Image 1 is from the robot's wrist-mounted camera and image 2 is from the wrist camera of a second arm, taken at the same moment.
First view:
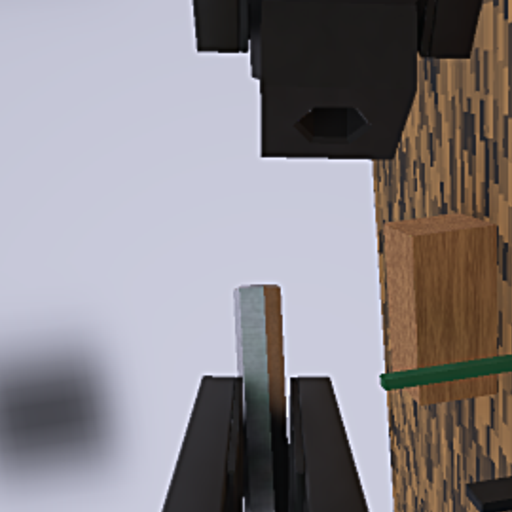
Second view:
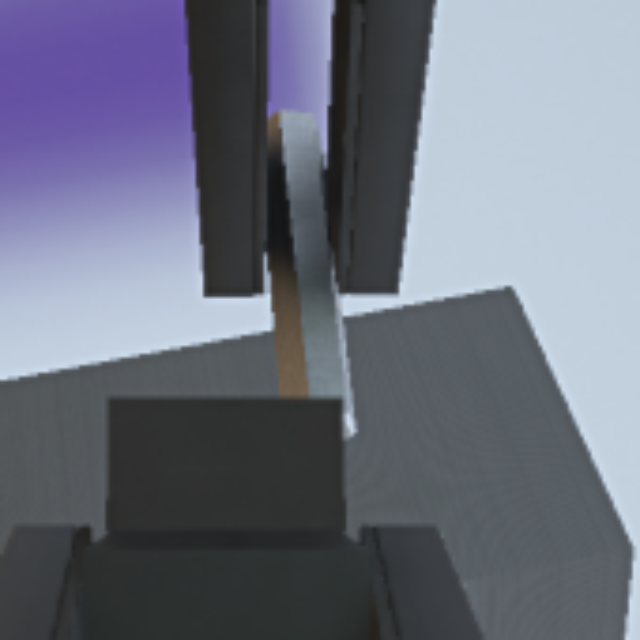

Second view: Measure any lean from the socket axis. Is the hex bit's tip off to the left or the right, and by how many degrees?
The right, 4°

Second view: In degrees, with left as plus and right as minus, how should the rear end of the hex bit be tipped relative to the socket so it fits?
-4°

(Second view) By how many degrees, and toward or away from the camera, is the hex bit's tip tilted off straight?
13 degrees, toward the camera.

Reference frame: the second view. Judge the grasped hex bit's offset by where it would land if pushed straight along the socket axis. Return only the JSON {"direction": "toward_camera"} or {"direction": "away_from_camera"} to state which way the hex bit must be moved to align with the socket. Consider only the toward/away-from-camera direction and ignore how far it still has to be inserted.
{"direction": "toward_camera"}

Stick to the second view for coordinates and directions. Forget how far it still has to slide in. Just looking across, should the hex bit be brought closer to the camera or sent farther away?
closer

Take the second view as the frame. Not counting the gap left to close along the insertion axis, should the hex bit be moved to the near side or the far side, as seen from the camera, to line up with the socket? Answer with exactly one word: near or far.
near

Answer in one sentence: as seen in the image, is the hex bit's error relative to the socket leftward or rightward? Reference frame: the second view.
Its error is rightward.
